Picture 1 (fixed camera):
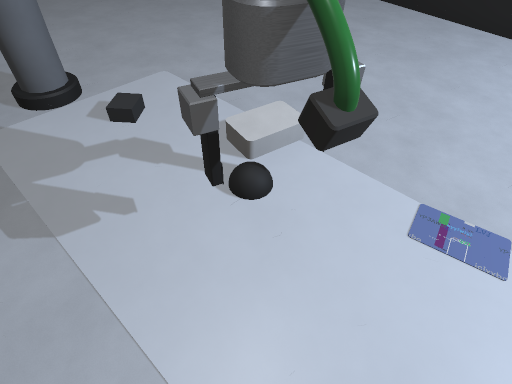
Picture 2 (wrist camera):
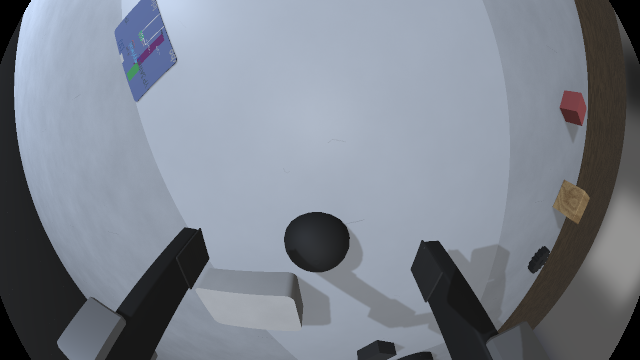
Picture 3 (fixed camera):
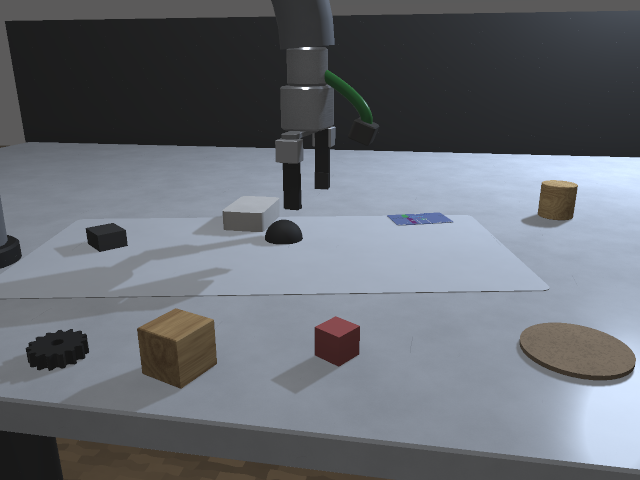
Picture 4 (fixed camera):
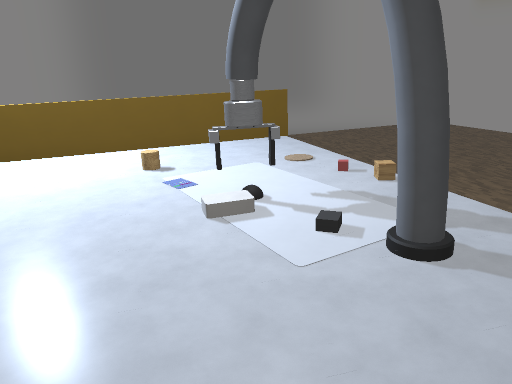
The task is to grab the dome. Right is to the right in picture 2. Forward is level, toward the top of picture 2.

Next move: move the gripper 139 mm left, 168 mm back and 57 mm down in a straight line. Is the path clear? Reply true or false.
false
